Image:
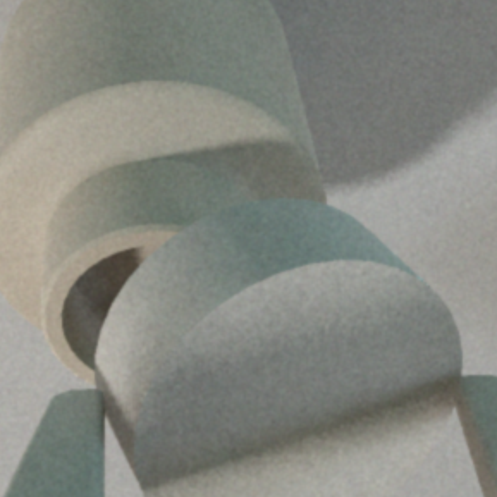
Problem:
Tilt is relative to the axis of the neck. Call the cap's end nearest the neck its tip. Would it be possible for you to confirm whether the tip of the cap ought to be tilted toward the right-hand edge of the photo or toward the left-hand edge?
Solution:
It ought to be tilted toward the right-hand edge.
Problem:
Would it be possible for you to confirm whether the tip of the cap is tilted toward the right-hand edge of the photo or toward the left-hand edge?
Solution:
It is tilted toward the left-hand edge.
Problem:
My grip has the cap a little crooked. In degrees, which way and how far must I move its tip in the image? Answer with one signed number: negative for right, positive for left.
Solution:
-18°
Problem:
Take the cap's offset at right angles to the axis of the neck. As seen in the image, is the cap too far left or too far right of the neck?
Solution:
Too far right
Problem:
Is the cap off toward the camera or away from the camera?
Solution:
toward the camera
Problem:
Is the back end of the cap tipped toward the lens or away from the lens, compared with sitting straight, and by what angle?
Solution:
Toward the lens, 7°
